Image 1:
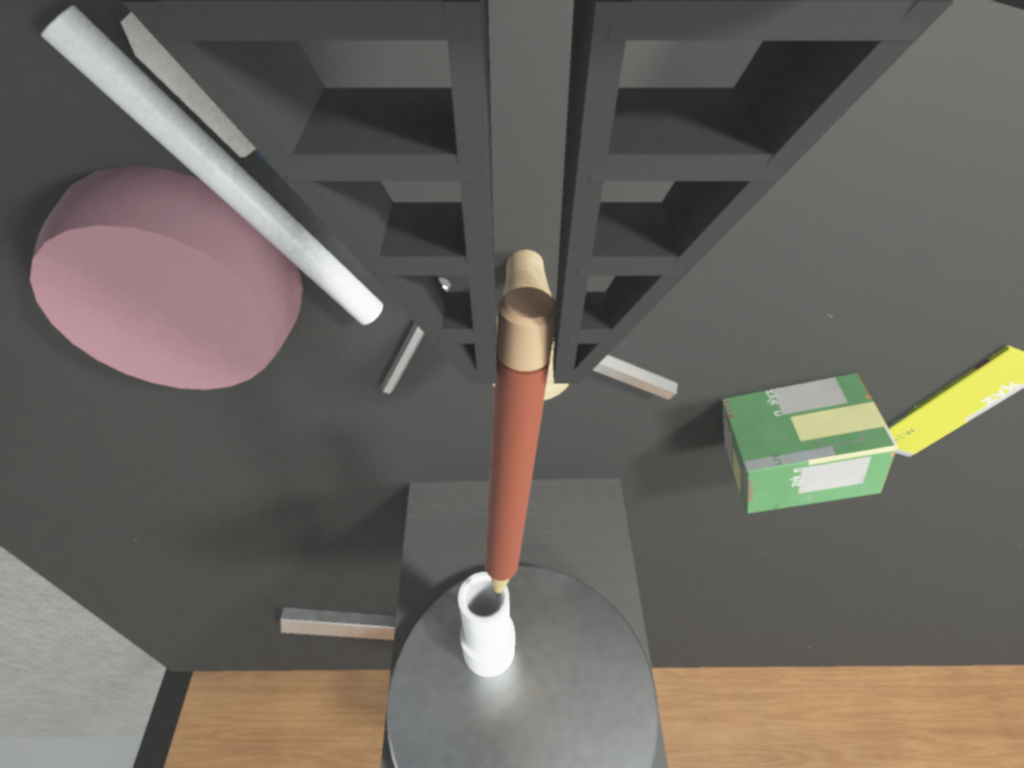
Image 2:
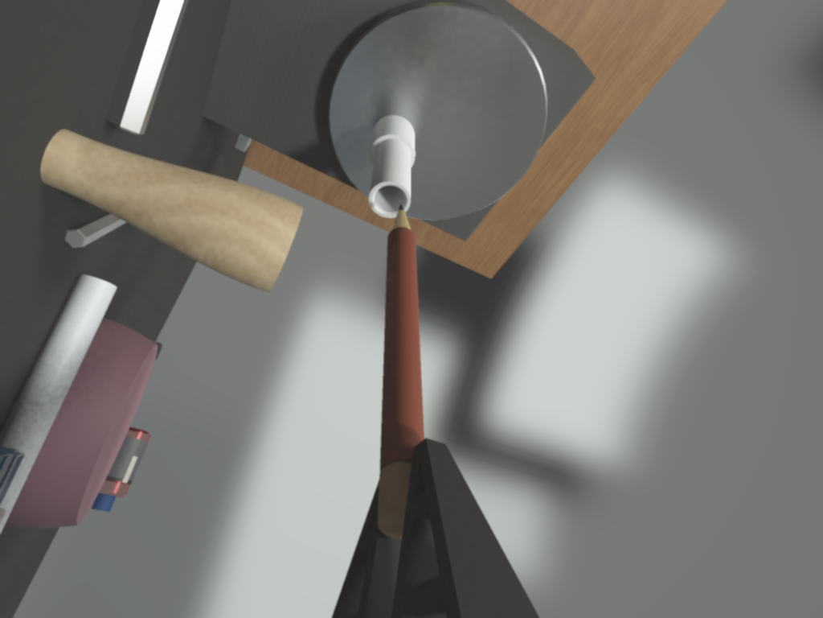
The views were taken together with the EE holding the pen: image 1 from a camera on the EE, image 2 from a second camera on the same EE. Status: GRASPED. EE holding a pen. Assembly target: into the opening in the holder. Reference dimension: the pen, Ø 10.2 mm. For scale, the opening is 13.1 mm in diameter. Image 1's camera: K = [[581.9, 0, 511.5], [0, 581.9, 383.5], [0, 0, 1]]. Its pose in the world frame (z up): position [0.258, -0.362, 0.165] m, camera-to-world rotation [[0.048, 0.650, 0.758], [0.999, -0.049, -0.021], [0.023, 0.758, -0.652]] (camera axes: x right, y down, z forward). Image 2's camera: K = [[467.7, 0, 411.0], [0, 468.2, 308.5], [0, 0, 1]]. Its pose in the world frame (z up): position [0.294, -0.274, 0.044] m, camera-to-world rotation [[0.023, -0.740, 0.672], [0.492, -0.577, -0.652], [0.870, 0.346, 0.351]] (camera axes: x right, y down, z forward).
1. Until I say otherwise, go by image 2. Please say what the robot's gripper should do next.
Tilt the pen's rear end 3° further from the camera, pivoting on its leading end. Move the pen 5 mm to the left and 3 mm further from the camera. Then guide it straight in.
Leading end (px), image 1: [497, 595]
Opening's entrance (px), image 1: [483, 596]
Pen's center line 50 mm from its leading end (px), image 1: [505, 523]
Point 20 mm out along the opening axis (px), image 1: [481, 573]
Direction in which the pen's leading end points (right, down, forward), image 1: [-0.06, 0.66, 0.75]
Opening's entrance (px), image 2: [389, 200]
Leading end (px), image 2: [401, 205]
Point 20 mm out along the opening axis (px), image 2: [388, 228]
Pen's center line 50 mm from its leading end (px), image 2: [401, 283]
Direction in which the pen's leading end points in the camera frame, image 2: [-0.02, -0.67, 0.74]
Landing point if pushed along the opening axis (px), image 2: [401, 194]
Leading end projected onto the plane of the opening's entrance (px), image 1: [498, 604]

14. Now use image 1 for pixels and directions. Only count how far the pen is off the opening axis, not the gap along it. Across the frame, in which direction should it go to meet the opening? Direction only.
left

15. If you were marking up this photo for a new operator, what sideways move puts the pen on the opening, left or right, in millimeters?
Left, 5 mm
